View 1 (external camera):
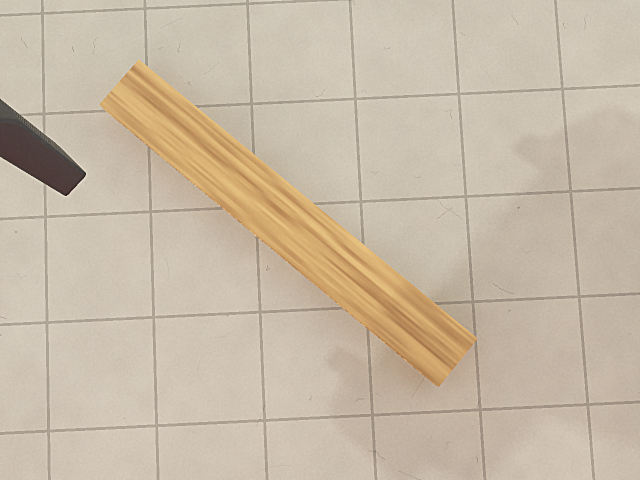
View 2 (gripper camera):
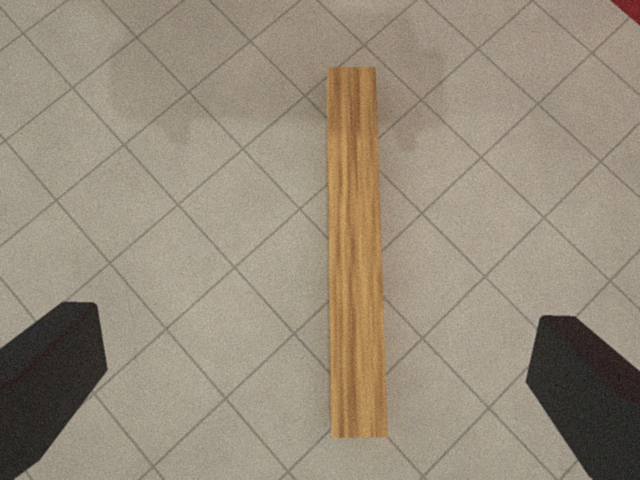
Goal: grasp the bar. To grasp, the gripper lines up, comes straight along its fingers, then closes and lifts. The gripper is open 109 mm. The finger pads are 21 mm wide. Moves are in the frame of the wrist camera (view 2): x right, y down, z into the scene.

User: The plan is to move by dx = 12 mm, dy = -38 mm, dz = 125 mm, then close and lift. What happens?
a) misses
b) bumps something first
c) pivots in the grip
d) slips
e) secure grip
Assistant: e

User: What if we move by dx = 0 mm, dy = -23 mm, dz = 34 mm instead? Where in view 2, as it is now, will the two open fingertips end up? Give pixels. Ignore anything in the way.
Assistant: (153, 246) and (482, 256)
